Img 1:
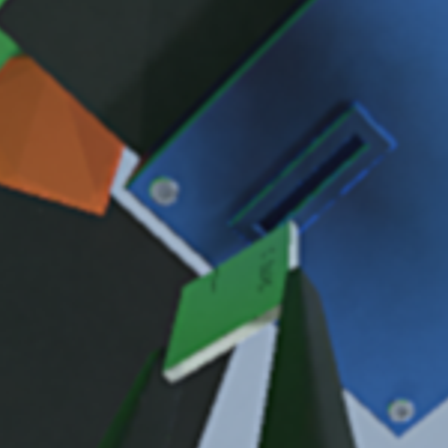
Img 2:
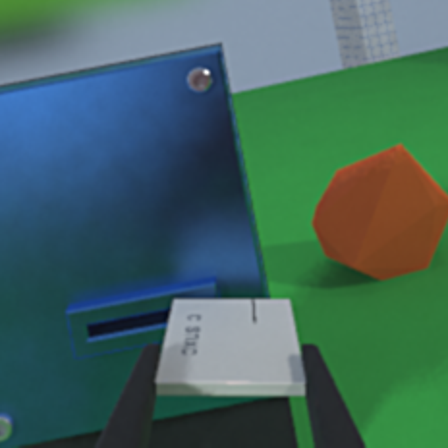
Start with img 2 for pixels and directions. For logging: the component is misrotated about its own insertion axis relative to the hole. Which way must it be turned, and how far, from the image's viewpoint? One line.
counterclockwise 10.8 degrees
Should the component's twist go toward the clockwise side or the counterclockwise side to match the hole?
counterclockwise
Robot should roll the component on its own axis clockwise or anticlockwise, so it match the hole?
anticlockwise
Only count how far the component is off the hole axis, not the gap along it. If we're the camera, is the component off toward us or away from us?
toward us
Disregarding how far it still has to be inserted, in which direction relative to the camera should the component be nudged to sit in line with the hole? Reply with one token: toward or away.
away
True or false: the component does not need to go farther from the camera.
False
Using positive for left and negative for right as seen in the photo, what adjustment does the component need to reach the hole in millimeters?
+17.4 mm
